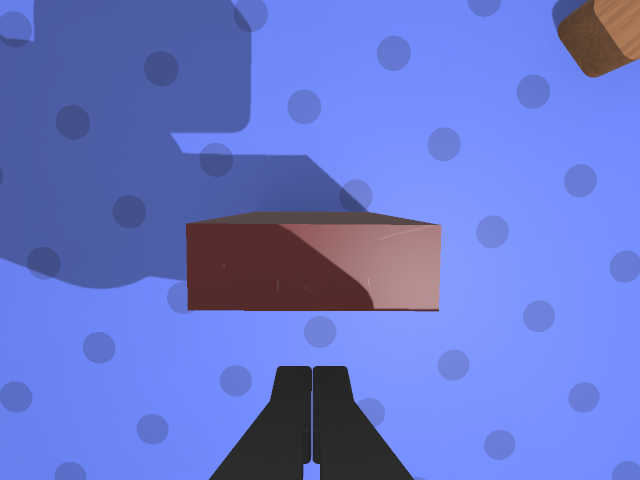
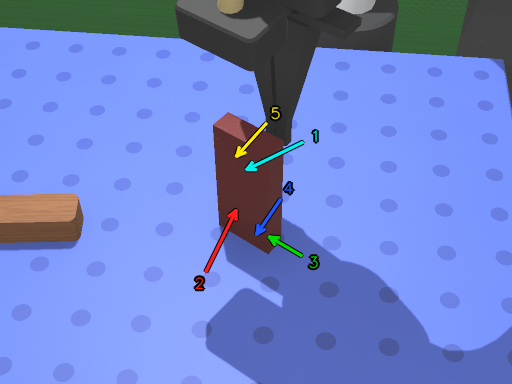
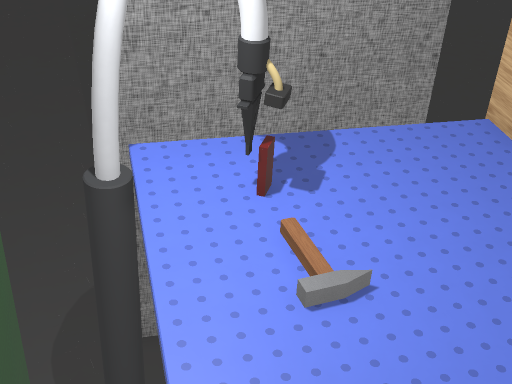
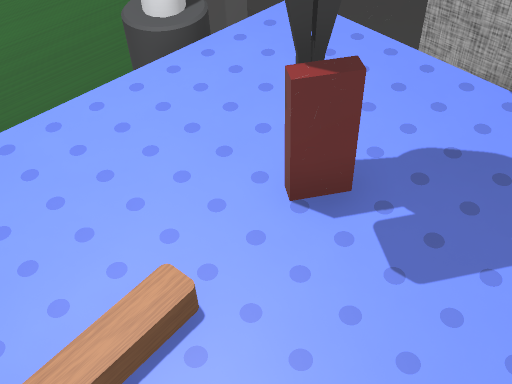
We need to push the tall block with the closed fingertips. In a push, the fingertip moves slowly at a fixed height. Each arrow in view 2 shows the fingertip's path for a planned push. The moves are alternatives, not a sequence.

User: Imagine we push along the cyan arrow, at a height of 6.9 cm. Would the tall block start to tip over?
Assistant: Yes.

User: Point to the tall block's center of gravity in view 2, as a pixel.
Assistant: [248, 186]

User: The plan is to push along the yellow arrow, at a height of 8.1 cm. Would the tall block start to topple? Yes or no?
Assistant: Yes
